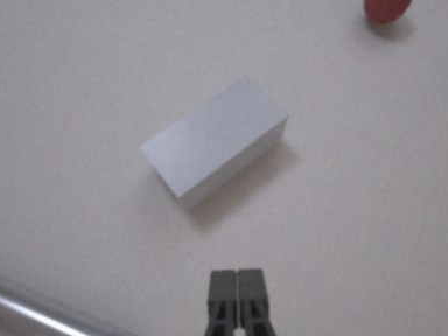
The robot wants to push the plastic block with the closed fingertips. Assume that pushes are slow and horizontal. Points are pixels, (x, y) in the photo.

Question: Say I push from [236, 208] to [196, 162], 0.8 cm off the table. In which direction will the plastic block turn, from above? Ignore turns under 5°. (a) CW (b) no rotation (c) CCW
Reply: a
